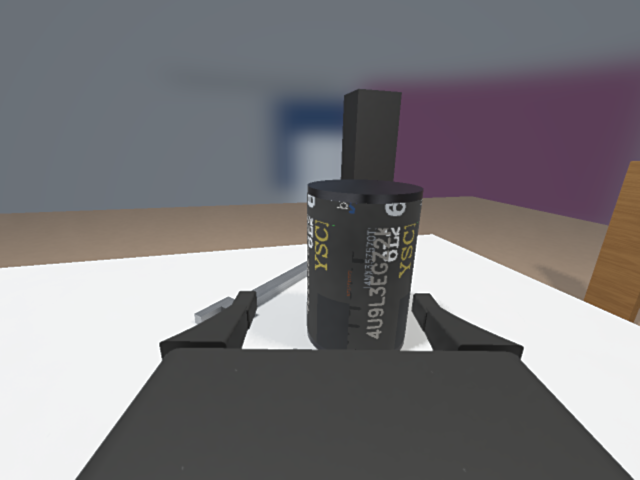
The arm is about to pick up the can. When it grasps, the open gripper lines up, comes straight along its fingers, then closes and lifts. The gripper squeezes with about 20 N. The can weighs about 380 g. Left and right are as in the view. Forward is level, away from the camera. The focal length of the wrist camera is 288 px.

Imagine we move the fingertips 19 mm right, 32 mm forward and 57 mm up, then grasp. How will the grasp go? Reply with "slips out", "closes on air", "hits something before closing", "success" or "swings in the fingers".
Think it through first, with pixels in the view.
Open fingertips: (296, 186) and (439, 188)
Their height above the table: 112 mm
Way in: clear.
The fingers overlap it by 15 mm from their tips.
They meet a corner or a slope.
That's too steep for friction to hold.
Answer: slips out

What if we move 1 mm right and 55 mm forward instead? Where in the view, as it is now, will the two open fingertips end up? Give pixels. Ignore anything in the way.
(274, 261) and (389, 263)

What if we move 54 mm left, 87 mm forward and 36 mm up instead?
(208, 202) and (314, 204)
